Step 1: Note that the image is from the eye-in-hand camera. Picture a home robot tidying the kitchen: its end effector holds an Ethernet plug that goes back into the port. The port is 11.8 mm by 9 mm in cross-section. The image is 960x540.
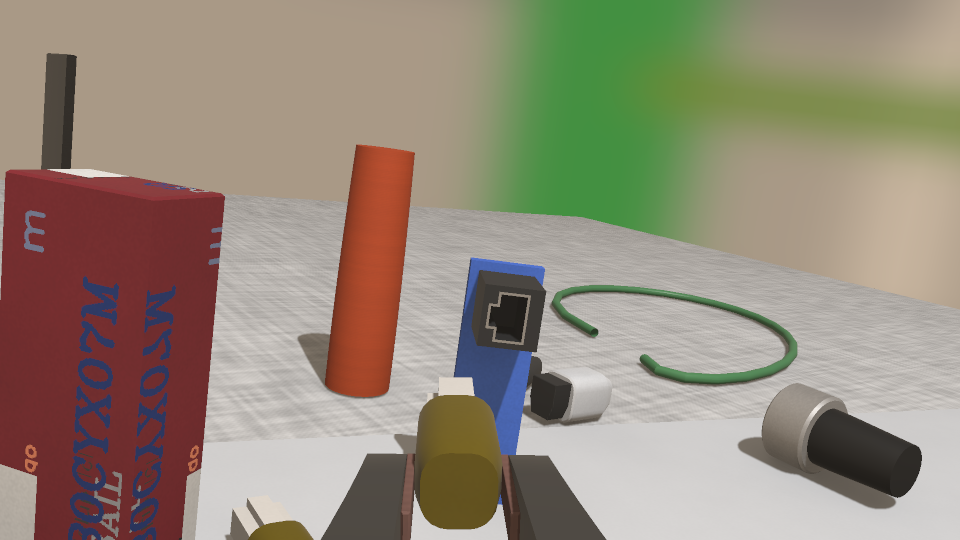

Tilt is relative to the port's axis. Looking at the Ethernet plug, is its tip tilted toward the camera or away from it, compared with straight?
away

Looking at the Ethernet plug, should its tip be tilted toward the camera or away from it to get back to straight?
toward

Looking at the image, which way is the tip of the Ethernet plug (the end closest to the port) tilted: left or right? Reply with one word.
right

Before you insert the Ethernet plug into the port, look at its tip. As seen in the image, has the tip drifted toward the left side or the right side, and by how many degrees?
The right side, 2 degrees

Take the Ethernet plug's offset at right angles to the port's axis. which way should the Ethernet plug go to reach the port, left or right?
right

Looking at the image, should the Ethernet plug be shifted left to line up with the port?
No

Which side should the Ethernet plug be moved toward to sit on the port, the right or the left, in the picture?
right

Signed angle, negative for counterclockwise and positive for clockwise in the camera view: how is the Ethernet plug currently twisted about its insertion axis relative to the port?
-6°

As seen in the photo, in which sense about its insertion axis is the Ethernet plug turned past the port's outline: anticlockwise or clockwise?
anticlockwise

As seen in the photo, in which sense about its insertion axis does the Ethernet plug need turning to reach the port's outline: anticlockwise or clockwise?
clockwise

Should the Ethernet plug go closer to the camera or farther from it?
Closer

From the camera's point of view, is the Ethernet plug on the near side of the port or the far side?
The far side.

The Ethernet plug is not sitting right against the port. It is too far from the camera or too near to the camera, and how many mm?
Too far from the camera, by 1.2 mm.
